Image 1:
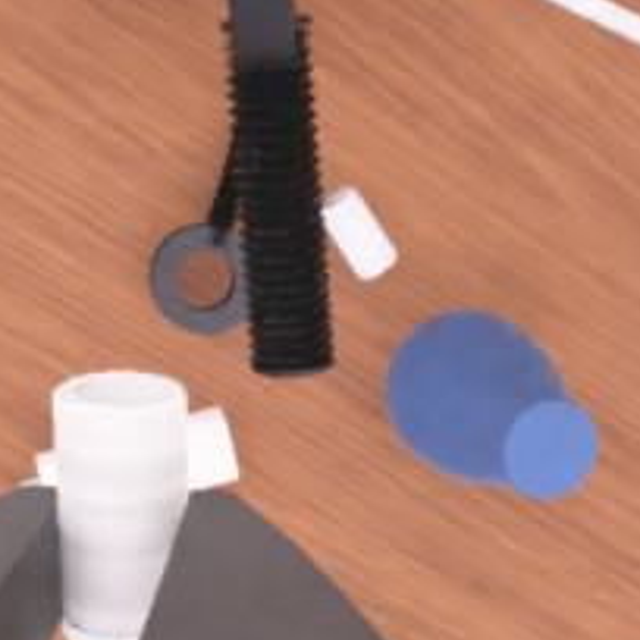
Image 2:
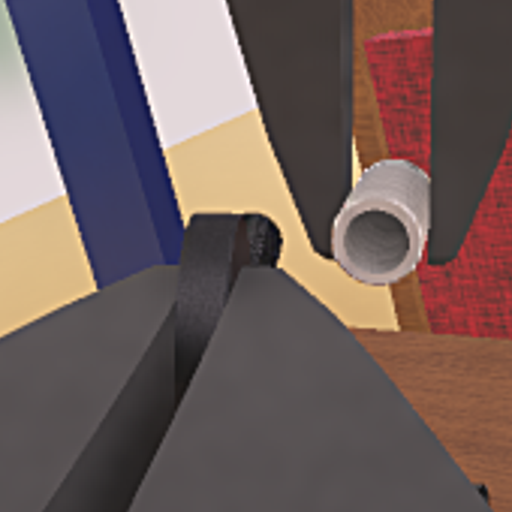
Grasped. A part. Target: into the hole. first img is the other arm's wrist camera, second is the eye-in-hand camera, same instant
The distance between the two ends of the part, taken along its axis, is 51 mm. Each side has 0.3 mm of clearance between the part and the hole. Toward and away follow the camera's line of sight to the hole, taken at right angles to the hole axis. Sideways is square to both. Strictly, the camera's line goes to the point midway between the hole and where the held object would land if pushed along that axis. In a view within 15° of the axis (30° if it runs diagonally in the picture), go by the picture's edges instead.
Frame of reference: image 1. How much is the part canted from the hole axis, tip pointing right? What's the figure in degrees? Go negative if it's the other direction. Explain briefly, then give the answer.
Tip at [293, 366]
20 mm back along its center line: [275, 141]
If it were straight, that would be at [298, 141]
The difference has a component of 23.0 px left
At about 11.69 px/mm, that's 23.0 / 11.69 = 2.0 mm
Its back end leans asin(2.0 / 20) = 6° that way, so its tip points right
Final answer: +6
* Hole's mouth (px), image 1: [120, 389]
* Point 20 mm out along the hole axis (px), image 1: [115, 166]
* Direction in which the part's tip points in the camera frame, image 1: [0.06, 0.92, 0.38]
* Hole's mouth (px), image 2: [376, 242]
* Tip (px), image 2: [252, 240]
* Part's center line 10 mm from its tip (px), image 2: [244, 261]
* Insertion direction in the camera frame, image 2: [0.08, -0.30, 0.95]
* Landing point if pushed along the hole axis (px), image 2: [256, 235]
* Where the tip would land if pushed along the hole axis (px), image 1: [292, 395]
